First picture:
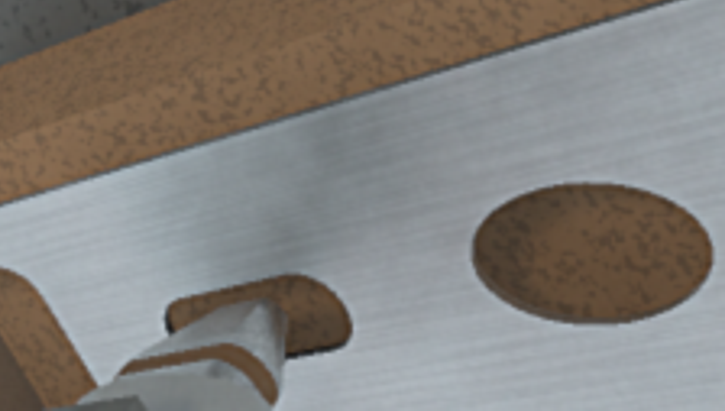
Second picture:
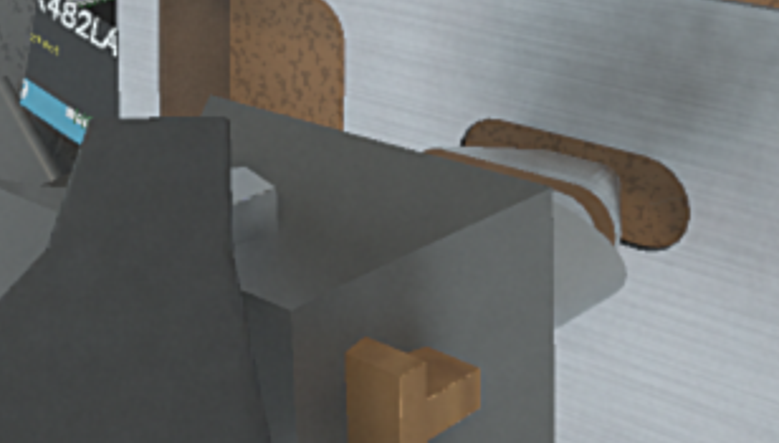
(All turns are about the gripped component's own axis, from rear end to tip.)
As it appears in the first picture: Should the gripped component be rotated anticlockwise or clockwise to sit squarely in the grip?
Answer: Clockwise
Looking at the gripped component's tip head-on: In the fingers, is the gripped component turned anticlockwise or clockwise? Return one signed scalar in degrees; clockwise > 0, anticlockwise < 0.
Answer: 4
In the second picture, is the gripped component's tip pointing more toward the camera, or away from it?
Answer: Away
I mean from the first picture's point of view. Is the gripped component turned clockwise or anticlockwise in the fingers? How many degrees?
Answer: 4° anticlockwise
